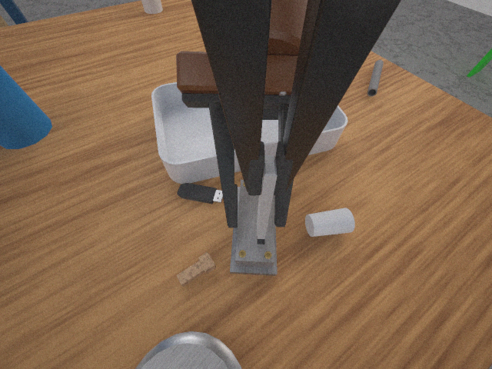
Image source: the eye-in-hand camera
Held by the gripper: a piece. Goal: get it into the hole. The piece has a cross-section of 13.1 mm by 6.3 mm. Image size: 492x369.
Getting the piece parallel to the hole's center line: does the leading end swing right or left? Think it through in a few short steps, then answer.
Leading end at (260, 231)
50 mm back along its center line: (264, 202)
If it were straight, that would be at (266, 204)
The difference has a component of 2.6 px left
At about 1.59 px/mm, that's 2.6 / 1.59 = 1.6 mm
Its top leans asin(1.6 / 50) = 2° that way, so its leading end points right
=> Left
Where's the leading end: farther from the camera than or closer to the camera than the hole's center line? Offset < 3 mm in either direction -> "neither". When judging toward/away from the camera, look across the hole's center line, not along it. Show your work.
Leading end at (260, 231), hole at (261, 236)
Gap along the axis ≈ 9.7 mm
Pushed straight in, it lands at (259, 235)
Its miss has a component of 0.3 px farther from the camera
Scale that way ≈ 1.11 px/mm
Offset = 0.3 / 1.11 = 0.3 mm
=> neither
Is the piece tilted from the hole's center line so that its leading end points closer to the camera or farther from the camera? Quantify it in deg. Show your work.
If it were straight, the piece would be seen about 21° from end-on
It's seen about 22° from end-on
Its top leans 22 - 21 = 1° farther from the camera, so its leading end points closer to the camera
=> Closer, 1°
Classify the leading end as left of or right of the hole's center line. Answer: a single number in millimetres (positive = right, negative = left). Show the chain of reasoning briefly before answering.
Leading end at (260, 231), hole at (261, 236)
Gap along the axis ≈ 9.7 mm
Pushed straight in, it lands at (259, 235)
Its miss has a component of 1.7 px left
Scale that way ≈ 1.16 px/mm
Offset = 1.7 / 1.16 = 1.5 mm
=> -1.5
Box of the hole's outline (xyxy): [257, 228, 265, 244]
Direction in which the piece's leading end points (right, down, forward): [0.00, 0.55, 0.83]
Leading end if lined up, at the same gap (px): (262, 232)
